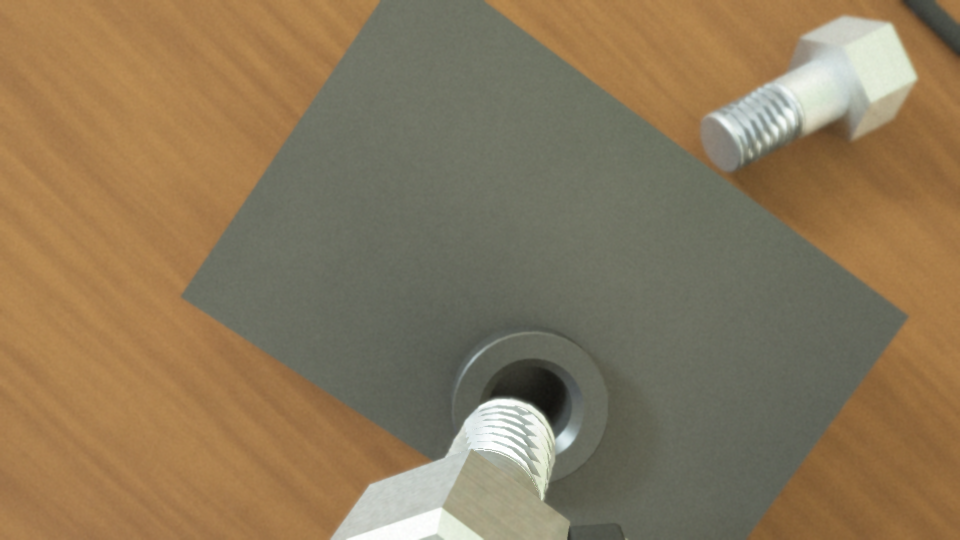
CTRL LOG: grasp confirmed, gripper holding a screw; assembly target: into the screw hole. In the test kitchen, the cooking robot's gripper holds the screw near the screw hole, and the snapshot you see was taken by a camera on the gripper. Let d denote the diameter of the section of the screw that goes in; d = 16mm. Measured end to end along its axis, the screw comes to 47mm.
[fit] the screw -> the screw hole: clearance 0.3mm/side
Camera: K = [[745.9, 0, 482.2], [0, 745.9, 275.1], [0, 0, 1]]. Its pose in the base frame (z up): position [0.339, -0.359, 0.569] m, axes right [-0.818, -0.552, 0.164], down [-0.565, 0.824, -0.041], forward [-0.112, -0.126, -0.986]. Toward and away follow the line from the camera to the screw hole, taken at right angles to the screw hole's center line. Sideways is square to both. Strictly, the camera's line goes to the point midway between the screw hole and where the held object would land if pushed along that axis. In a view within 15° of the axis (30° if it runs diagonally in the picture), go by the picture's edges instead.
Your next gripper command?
Tilt the screw's tail end 17° right, pivoting on its tip. Shift the screw 5.7 mm right and 3.3 mm farther from the camera. Then slide it straight in.
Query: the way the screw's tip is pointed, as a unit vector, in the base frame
[-0.15, -0.42, -0.89]
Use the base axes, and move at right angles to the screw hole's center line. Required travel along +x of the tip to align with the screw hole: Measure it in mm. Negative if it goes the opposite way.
-5.9
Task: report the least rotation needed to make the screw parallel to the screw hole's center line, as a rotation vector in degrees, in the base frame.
[15, -9, 2]
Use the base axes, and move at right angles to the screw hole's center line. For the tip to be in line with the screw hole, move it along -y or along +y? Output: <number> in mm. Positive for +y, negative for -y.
-2.9
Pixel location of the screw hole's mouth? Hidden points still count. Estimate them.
[531, 410]
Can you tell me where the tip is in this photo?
[509, 441]
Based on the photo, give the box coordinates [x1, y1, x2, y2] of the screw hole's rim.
[489, 368, 573, 451]
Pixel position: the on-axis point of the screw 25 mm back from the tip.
[475, 523]
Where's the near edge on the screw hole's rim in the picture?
[516, 371]
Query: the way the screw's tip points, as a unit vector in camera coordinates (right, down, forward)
[0.21, -0.22, 0.95]
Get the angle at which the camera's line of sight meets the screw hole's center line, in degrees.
18°
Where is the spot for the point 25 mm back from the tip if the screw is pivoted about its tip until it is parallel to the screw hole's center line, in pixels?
[528, 503]
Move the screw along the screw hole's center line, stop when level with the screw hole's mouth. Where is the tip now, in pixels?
[497, 405]
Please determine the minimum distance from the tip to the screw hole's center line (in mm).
6.6 mm
